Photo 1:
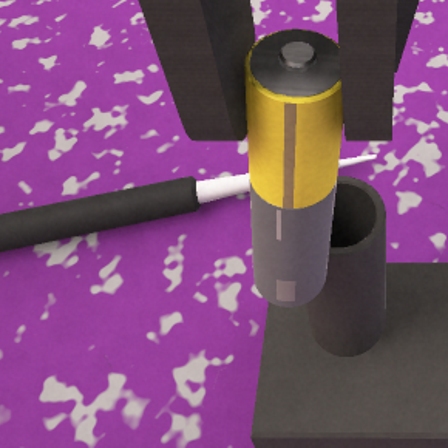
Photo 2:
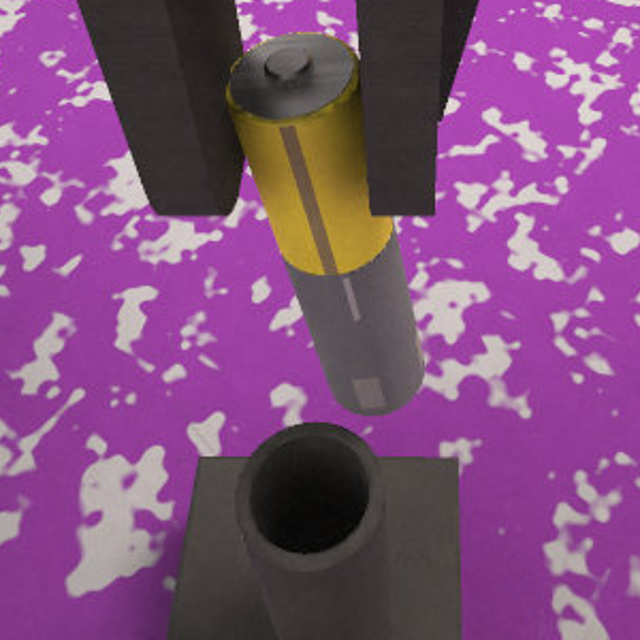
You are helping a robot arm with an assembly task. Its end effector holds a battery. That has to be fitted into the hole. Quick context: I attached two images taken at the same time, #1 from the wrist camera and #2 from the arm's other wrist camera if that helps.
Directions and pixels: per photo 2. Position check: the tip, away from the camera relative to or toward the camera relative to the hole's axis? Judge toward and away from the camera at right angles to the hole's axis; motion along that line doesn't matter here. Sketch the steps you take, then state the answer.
Photo 2: tip at (376, 372), hole at (309, 490)
Photo 1: tip at (290, 273), hole at (339, 213)
Let g be the gap along the axis, d the offset away from photo 2's camera, and s the offset to the right in photo 2
s ≈ 8.4 mm
In photo 2 it looks 9.7 mm out along the axis: 0.41 g + 0.91 d - 0.09 s = 9.7
In photo 1 it looks -7.8 mm out along the axis: 0.54 g - 0.84 d - 0.05 s = -7.8
Solving: g = 2.5 mm, d = 10.4 mm
Answer: Away
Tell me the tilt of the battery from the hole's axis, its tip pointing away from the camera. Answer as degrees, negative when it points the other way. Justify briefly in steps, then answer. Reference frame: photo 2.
If it were straight, the battery would be seen about 30° from end-on
It's seen about 31° from end-on
Its upper end leans 31 - 30 = 1° away from the camera, so its tip points toward the camera
Answer: -1
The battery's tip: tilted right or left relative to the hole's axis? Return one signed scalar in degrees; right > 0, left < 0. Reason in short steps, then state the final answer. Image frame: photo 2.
Tip at (376, 372)
30 mm back along its center line: (325, 193)
If it were straight, that would be at (364, 192)
The difference has a component of 38.9 px left
At about 11.74 px/mm, that's 38.9 / 11.74 = 3.3 mm
Its upper end leans asin(3.3 / 30) = 6° that way, so its tip points right
Answer: 6
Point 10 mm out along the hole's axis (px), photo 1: (336, 176)
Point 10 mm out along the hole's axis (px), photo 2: (300, 445)
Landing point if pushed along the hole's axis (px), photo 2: (377, 384)
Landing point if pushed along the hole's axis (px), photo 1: (291, 281)
